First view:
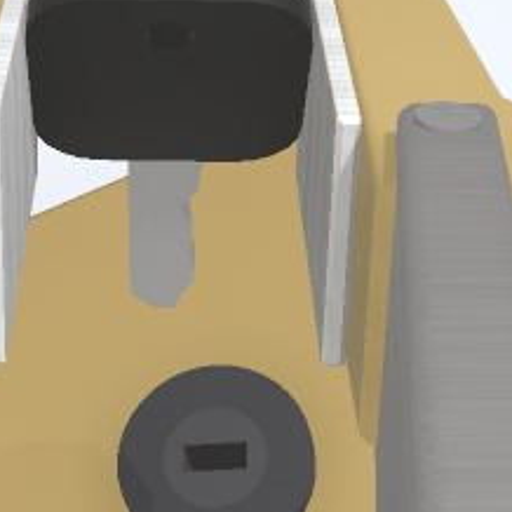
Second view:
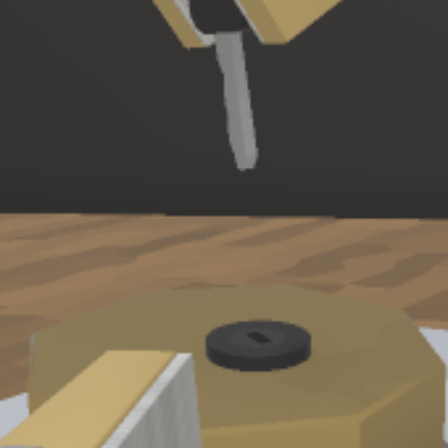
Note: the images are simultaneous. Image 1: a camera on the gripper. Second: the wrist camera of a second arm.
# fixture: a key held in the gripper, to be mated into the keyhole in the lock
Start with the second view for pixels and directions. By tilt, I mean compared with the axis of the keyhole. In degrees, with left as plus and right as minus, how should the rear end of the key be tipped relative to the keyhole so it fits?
-5.5°
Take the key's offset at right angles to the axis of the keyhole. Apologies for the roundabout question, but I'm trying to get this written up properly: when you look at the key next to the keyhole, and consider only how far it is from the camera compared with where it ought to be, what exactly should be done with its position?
Move it farther from the camera
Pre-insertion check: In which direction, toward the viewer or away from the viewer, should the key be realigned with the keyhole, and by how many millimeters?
Away from the viewer, 0.9 mm
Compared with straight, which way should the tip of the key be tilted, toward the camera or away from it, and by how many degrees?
Away from the camera, 7.2°
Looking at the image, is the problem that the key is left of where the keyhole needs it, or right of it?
It's left of it.
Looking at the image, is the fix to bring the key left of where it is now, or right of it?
The fix is to bring it right.
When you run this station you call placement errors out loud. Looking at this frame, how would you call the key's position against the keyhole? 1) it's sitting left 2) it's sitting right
1
